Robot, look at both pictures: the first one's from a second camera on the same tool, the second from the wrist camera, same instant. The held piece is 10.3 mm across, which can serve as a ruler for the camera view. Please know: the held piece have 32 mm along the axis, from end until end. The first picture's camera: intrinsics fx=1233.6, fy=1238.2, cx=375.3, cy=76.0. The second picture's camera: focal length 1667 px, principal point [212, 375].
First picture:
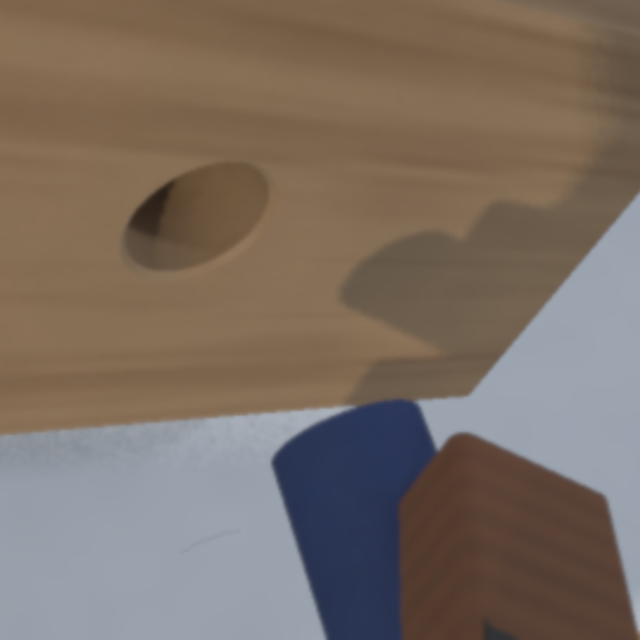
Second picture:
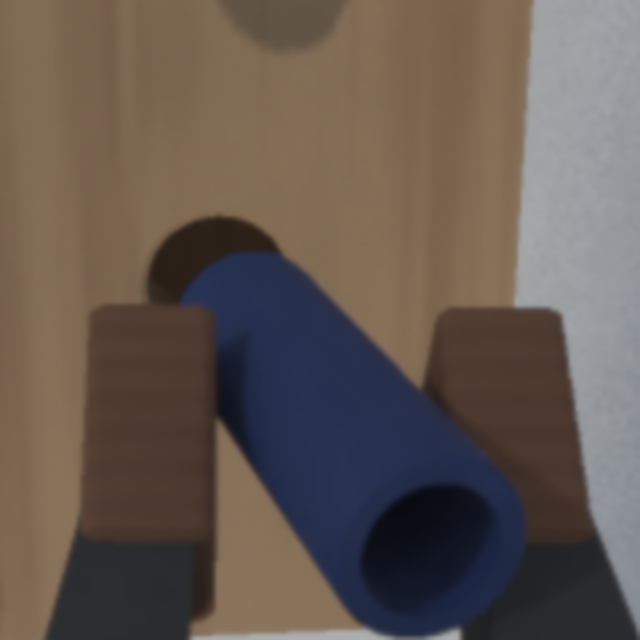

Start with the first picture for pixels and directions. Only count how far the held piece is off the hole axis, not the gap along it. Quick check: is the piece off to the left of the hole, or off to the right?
It's off to the right.
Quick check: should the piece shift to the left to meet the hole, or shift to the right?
It should shift to the left.
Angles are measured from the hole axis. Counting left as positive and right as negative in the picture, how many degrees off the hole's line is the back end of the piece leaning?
9°
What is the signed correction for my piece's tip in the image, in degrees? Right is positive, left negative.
-9°
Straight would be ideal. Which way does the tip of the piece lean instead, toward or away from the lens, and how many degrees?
Toward the lens, 7°
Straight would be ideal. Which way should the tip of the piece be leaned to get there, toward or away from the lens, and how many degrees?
Away from the lens, 7°
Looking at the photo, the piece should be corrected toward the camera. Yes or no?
Yes
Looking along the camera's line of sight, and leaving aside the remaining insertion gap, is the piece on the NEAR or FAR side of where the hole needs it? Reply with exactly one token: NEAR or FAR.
FAR
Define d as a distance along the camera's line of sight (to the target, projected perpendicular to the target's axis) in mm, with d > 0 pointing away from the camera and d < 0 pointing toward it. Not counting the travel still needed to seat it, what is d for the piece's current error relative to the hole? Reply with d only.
2.9
